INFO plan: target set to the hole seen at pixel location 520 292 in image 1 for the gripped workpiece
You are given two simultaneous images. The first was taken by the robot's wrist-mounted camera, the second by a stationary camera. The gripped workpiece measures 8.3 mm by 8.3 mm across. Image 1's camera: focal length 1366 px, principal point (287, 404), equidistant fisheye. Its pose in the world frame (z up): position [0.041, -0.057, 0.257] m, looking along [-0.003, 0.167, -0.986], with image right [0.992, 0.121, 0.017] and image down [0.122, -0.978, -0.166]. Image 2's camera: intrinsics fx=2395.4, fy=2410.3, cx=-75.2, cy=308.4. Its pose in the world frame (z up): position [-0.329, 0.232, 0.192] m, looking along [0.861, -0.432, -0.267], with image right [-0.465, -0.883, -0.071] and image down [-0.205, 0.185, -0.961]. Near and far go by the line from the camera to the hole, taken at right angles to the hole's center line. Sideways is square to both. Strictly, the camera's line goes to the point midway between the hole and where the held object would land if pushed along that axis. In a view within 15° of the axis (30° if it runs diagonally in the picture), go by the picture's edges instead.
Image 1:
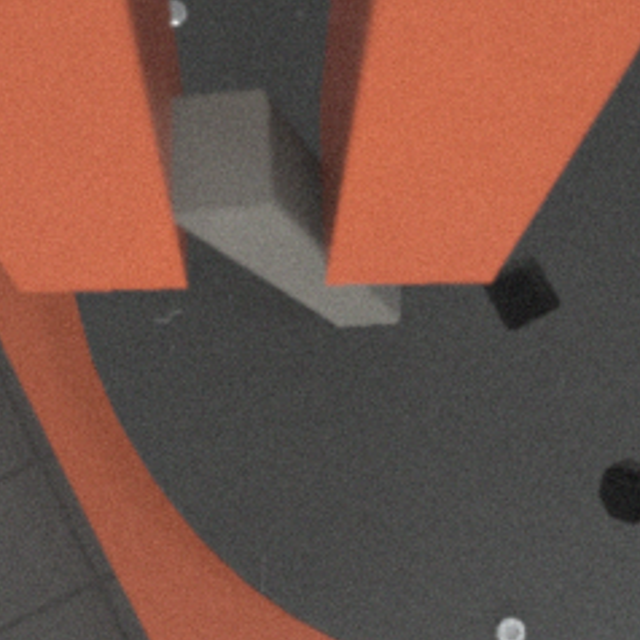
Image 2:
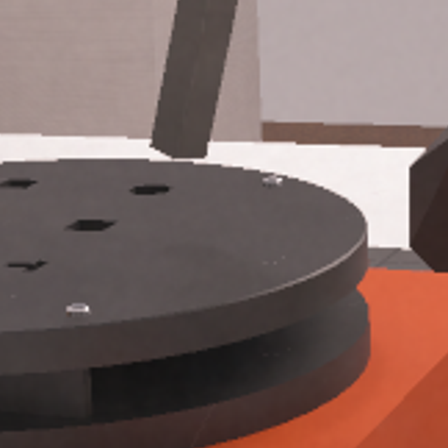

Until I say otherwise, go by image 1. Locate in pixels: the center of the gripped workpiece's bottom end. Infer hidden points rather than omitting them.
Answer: (366, 291)
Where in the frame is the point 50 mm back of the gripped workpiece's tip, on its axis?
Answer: (285, 218)
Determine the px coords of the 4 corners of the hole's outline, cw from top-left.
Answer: (478, 279), (532, 251), (562, 305), (509, 333)
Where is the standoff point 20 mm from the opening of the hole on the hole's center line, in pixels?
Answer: (550, 252)
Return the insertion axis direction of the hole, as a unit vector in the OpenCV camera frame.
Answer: [-0.02, 0.17, 0.99]
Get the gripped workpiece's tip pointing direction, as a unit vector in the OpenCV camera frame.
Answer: [0.20, 0.05, 0.98]
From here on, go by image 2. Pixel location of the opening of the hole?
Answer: (90, 225)
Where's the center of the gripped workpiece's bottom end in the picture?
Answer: (177, 151)
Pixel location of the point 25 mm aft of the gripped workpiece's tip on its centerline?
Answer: (202, 25)
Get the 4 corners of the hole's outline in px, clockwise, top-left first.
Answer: (61, 229), (79, 219), (119, 221), (101, 231)
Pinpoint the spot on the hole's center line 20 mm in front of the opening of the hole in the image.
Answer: (85, 126)
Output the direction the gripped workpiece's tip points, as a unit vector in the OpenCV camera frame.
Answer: [-0.15, 0.92, 0.37]
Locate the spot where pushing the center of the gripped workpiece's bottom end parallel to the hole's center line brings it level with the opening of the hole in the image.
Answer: (181, 239)
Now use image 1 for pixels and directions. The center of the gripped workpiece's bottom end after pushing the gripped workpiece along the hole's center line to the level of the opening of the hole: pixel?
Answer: (357, 322)
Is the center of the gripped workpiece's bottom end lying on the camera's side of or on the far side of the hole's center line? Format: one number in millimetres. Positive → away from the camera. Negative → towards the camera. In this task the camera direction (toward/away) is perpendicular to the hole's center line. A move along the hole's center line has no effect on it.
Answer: -15
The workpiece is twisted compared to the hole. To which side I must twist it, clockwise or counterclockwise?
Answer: Counterclockwise
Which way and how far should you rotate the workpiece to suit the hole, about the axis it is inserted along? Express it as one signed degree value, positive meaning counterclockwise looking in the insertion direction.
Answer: +26°
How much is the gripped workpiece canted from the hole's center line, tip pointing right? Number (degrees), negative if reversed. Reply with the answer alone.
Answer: 8
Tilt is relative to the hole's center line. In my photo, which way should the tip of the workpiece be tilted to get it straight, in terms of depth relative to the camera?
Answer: Toward the camera
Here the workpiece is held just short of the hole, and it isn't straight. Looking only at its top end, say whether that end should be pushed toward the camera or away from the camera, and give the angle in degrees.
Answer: Away from the camera, 12°
